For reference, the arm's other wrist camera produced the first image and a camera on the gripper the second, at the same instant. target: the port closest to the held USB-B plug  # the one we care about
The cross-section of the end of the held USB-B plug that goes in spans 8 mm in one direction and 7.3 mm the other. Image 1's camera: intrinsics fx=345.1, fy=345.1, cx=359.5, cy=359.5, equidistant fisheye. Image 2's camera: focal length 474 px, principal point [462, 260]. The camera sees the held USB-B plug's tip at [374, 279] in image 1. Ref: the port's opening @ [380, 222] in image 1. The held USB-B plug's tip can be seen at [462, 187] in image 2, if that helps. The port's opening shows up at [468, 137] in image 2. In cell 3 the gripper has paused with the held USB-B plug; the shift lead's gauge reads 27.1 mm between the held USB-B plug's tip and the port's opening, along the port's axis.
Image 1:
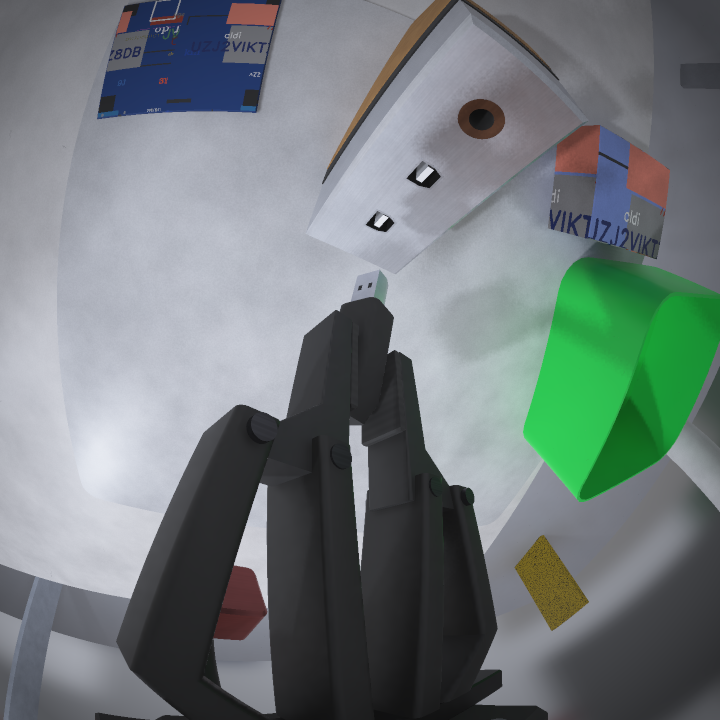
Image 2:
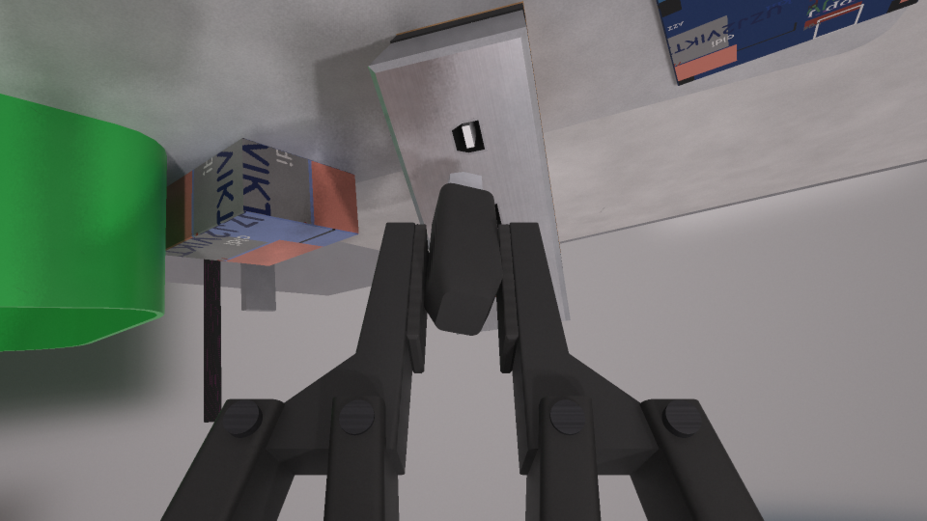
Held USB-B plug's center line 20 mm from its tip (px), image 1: [362, 334]
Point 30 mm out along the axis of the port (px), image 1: [369, 290]
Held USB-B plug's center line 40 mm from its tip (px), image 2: [462, 294]
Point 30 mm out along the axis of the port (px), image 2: [459, 183]
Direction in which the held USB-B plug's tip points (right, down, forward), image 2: [0.00, -0.58, 0.81]
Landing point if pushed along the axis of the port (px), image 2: [469, 145]
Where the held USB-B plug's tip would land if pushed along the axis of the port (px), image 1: [384, 219]

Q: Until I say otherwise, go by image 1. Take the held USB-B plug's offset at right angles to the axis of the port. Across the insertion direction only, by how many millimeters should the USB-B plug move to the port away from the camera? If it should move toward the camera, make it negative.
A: +1.9 mm

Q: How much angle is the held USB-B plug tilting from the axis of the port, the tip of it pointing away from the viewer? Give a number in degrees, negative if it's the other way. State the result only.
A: 3

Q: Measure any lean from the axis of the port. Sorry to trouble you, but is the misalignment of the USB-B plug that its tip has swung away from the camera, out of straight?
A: Yes

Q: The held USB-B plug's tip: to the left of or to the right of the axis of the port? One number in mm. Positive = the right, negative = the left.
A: 1.0

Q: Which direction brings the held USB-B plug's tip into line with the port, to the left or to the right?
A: Left

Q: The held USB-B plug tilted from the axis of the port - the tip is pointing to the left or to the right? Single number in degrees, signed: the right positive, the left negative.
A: 3

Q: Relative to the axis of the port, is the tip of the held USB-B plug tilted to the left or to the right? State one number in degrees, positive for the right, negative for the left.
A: 3

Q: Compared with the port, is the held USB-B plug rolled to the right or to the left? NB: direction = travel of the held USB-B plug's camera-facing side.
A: Right

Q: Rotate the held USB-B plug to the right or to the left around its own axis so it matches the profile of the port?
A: Left

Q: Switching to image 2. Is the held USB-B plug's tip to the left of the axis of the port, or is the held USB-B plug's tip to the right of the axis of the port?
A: Right

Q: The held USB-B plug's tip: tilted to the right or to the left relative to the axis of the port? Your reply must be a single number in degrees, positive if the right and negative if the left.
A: -4
